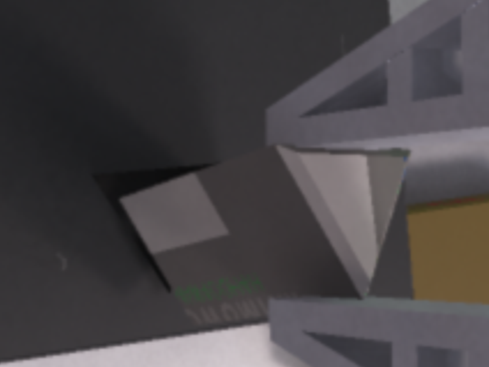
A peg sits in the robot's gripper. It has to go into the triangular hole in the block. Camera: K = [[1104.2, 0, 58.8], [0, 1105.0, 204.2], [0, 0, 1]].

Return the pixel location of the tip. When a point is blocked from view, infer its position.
(181, 242)
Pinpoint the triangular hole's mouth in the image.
(162, 210)
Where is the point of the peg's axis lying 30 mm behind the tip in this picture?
(358, 195)
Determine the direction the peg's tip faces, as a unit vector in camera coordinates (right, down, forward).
[-0.45, 0.17, 0.87]
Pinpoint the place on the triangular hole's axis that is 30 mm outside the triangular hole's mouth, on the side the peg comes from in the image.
(302, 208)
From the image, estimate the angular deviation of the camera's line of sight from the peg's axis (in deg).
34°
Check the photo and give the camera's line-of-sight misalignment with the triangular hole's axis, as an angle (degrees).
26°
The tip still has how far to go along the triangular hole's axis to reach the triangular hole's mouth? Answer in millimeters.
3.2 mm
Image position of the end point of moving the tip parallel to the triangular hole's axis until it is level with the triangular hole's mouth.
(168, 241)
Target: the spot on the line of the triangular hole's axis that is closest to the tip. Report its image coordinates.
(174, 210)
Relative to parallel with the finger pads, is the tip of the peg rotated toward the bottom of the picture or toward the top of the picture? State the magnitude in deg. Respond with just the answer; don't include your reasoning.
Down, 9°
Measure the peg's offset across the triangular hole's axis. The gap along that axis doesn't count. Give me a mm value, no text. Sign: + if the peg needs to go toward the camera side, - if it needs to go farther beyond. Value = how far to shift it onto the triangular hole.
1.0
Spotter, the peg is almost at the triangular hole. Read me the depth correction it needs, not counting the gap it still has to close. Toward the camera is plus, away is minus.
+1.0 mm
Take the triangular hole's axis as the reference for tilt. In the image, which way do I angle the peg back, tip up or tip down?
Tip up
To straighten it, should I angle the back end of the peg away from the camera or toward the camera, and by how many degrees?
Toward the camera, 7 degrees
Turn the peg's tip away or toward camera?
away
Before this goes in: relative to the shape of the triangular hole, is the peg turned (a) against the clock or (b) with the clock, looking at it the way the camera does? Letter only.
b
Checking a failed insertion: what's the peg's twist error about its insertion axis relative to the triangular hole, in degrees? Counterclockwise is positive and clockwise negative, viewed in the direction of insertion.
-5°
